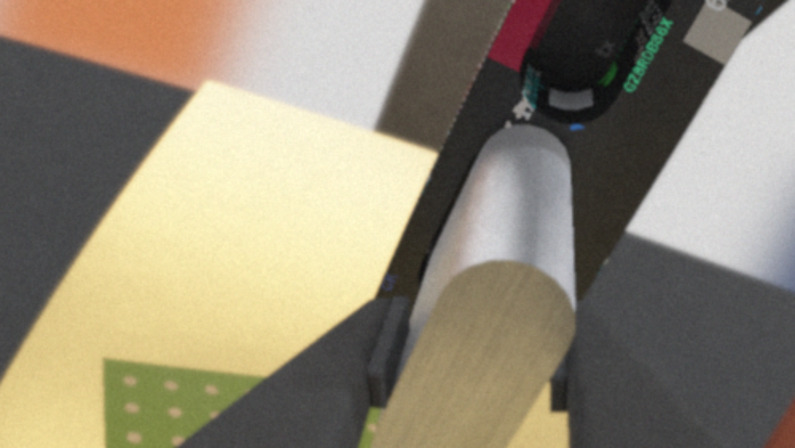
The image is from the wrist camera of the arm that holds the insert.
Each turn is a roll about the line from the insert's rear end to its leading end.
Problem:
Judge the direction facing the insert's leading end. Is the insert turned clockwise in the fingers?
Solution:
No
